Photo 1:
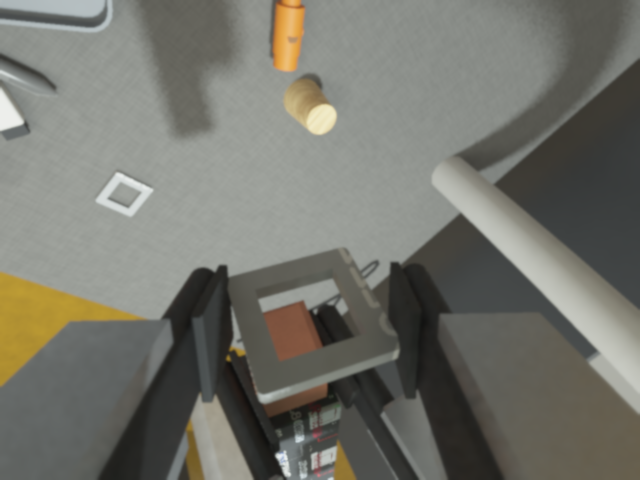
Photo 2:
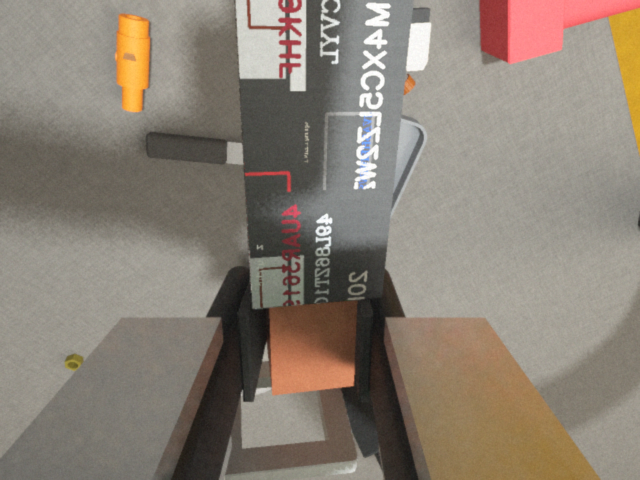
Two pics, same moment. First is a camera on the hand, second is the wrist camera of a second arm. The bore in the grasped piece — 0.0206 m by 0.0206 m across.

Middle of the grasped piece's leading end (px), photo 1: (308, 320)
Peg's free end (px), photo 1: (280, 336)
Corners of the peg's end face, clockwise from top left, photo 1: (244, 320), (298, 303), (317, 352), (259, 372)
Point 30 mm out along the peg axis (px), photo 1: (270, 267)
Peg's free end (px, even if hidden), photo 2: (307, 368)
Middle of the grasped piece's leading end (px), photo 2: (282, 407)
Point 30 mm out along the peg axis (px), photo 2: (305, 447)
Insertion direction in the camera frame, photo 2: [0.03, -0.89, -0.46]
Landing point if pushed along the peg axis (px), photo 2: (281, 380)
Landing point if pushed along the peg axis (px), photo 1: (309, 338)

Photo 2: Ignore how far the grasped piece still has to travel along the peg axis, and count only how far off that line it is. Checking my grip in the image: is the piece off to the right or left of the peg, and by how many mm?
Left, 6 mm

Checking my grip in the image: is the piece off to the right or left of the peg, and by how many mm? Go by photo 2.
Left, 6 mm

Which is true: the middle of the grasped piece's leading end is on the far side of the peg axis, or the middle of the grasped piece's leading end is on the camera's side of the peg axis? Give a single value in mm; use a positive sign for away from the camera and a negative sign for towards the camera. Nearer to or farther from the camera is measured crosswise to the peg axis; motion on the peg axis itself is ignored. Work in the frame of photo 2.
-4

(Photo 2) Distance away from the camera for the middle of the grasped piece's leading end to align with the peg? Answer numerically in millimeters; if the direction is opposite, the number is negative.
+4

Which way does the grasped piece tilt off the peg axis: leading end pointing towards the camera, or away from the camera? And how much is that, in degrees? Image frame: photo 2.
4° towards

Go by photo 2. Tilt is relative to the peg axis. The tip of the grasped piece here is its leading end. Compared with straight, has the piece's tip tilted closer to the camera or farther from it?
Closer to the camera.

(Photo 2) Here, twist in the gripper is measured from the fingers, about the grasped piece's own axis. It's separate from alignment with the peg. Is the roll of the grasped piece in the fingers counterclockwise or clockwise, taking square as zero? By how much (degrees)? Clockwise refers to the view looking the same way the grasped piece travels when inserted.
20° counterclockwise

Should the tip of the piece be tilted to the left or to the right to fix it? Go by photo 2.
The tip should be tilted to the left.

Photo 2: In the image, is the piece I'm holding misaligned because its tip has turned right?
Yes

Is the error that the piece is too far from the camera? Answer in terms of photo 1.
No

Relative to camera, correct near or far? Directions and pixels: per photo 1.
Far
